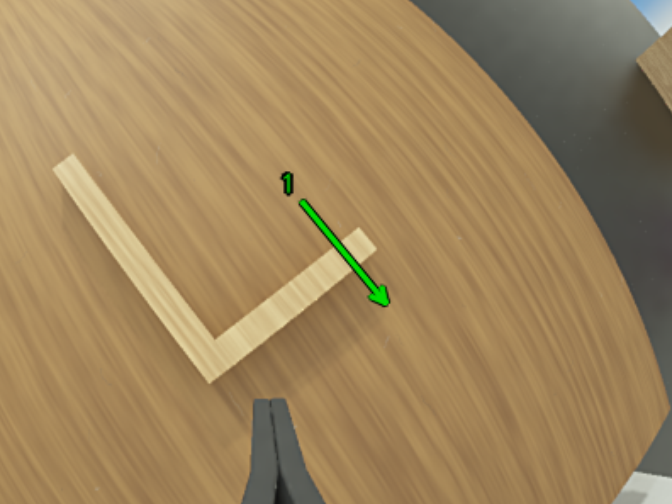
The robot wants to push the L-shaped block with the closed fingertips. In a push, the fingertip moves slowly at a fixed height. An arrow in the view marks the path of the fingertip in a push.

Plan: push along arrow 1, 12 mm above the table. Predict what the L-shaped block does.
It slides, and turns clockwise by about 25° (seen from above).
